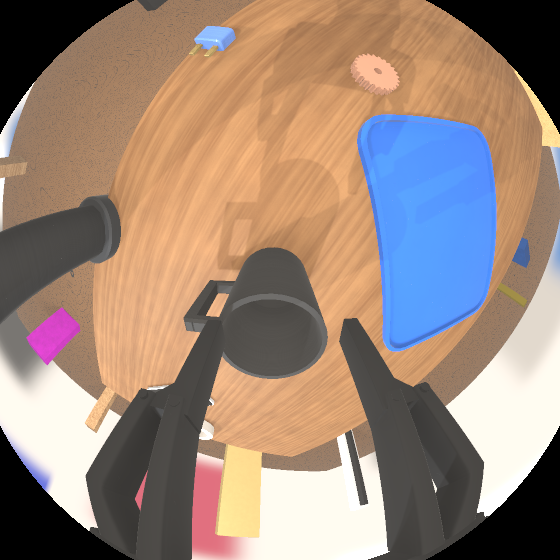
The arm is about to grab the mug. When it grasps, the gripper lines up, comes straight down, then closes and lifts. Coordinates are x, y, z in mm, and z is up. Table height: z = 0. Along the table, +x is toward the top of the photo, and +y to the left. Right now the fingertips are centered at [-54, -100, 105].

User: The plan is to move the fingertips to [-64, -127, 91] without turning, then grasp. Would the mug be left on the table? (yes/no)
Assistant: no
